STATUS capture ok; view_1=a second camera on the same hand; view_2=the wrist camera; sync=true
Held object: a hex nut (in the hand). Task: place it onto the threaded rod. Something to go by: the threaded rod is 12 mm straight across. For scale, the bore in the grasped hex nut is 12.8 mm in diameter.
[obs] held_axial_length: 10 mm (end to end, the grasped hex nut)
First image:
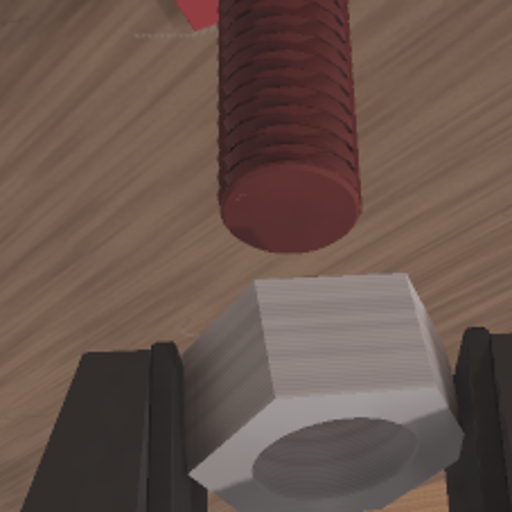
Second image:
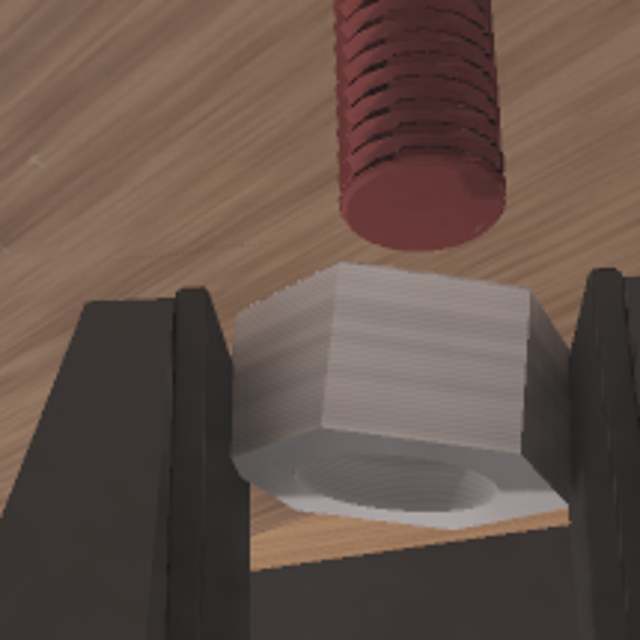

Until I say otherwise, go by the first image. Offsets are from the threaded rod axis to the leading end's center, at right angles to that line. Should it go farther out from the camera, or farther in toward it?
Farther in toward the camera, 3.1 mm.
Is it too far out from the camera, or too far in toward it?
Too far out from the camera, 3.1 mm.
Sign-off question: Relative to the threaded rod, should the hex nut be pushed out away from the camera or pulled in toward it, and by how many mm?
In toward the camera, 3.1 mm
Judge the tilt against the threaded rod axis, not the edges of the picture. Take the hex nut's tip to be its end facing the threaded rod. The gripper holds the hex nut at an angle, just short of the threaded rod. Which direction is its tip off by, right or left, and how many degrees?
Left, 7 degrees
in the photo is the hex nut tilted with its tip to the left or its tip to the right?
left
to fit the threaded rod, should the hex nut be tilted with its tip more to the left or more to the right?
right
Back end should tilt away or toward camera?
away
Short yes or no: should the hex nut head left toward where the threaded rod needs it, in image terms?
Yes
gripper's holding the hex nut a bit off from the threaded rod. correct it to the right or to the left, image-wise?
to the left
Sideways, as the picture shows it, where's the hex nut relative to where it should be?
Too far right
